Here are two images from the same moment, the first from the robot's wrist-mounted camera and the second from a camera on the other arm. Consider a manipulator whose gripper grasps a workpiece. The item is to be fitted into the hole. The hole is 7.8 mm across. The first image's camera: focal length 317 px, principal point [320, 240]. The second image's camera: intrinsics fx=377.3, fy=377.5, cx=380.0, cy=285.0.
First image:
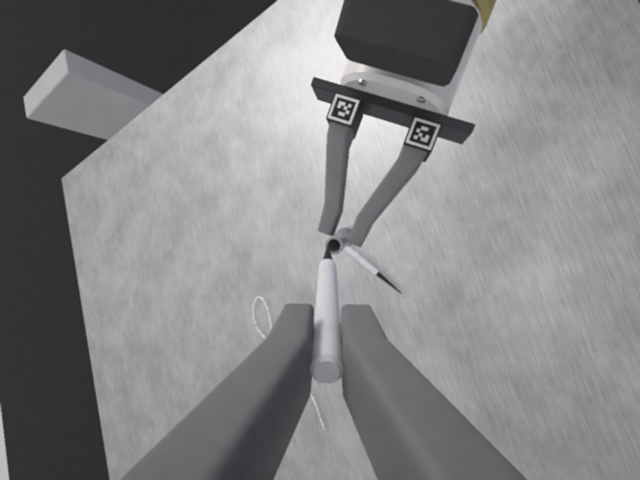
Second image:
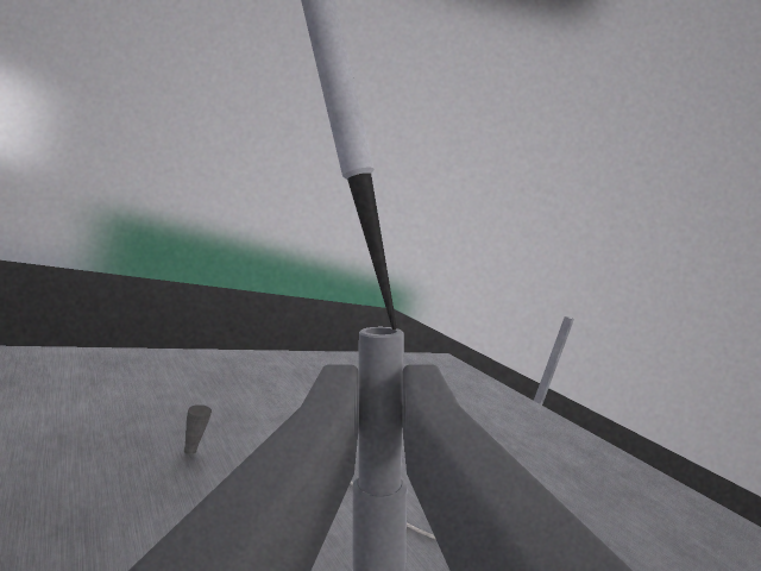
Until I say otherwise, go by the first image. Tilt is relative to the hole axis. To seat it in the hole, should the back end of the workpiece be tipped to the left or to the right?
left

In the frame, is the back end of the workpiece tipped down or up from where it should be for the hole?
down

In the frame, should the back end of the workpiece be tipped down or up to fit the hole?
up

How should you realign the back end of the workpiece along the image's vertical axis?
Tilt it up

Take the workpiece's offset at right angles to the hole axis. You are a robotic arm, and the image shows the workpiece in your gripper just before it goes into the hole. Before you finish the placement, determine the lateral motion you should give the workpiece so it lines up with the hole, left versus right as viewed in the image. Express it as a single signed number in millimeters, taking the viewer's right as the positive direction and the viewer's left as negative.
+4 mm

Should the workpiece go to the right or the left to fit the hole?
It should go to the right.
